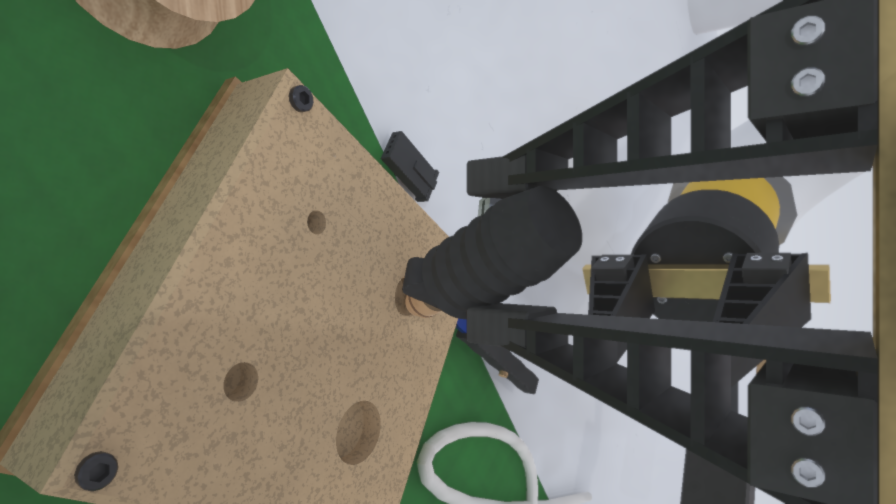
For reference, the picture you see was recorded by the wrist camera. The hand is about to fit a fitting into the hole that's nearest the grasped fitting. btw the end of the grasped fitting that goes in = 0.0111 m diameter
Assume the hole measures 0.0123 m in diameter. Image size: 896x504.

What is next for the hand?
Swing the fitting's tail end 22.0° toward the bottom of the picture and 16.4° further from the camera, pivoting on its tip. Shift the fitting 2.4 mm toward the top of the picture and 1.7 mm further from the camera. Then slide it straight in.

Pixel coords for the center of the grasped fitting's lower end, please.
(415, 304)

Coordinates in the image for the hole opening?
(408, 296)

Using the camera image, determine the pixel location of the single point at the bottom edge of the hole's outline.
(407, 316)

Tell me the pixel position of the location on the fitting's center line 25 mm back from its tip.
(466, 273)

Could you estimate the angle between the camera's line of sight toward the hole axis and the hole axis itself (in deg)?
50.1

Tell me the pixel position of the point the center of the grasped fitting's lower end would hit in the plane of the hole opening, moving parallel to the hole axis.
(404, 303)
